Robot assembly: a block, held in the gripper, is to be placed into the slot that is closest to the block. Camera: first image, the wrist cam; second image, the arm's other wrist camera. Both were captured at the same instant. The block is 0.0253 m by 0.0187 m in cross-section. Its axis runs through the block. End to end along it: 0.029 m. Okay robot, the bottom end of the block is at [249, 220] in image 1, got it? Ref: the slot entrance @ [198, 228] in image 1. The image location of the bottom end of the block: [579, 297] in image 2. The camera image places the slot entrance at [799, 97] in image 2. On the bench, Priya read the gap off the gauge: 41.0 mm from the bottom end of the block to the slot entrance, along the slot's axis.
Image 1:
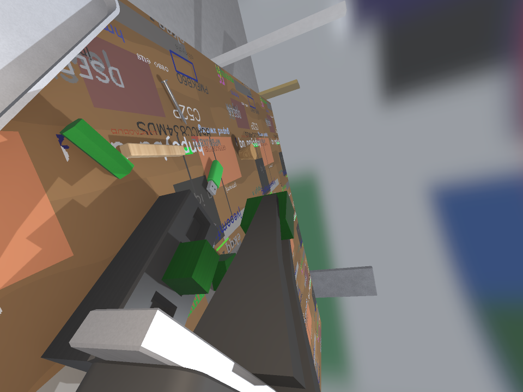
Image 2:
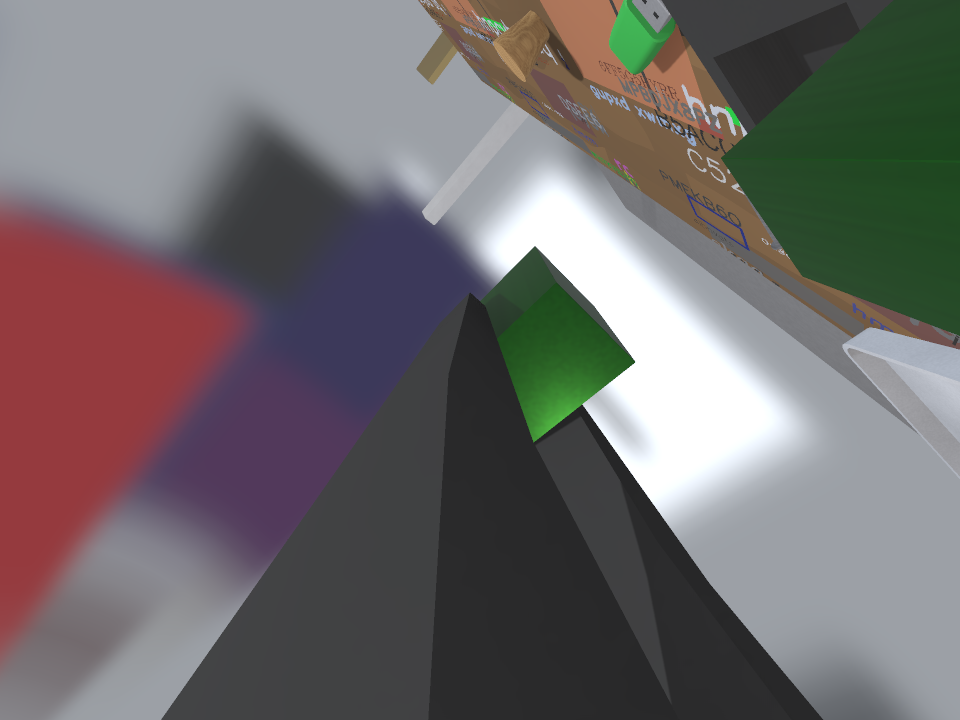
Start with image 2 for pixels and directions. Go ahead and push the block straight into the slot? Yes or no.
Yes. It's lined up and straight, so slide it straight in.
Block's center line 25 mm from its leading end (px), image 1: [284, 214]
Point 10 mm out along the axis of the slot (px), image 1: [210, 226]
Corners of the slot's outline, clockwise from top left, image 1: [198, 206], [210, 224], [199, 251], [184, 233]
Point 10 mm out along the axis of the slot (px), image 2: [736, 154]
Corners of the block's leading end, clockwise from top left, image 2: [534, 245], [594, 306], [635, 362], [556, 282]
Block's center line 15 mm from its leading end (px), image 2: [518, 351]
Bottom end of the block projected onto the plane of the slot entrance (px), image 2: [800, 97]
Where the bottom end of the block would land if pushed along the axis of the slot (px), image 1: [198, 228]
